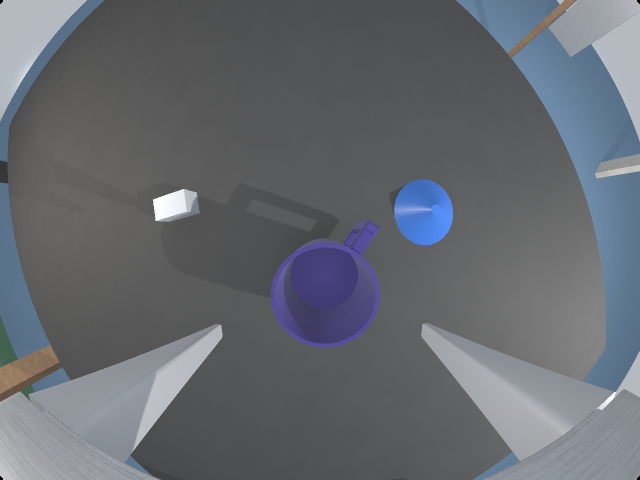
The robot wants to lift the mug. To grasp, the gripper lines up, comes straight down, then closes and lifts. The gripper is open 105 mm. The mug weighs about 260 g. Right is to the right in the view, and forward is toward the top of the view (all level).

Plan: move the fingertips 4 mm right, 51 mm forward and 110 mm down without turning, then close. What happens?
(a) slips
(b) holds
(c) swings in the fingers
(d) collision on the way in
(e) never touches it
b

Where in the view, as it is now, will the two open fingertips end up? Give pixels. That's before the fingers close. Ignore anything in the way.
(269, 231) and (382, 231)

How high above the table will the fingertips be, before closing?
61 mm

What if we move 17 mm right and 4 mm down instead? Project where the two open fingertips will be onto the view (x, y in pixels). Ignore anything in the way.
(254, 330) and (445, 323)

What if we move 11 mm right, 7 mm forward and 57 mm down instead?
(264, 293) and (407, 291)

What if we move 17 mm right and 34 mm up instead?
(230, 365) and (482, 352)

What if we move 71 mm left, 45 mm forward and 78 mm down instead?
(180, 239) and (298, 238)
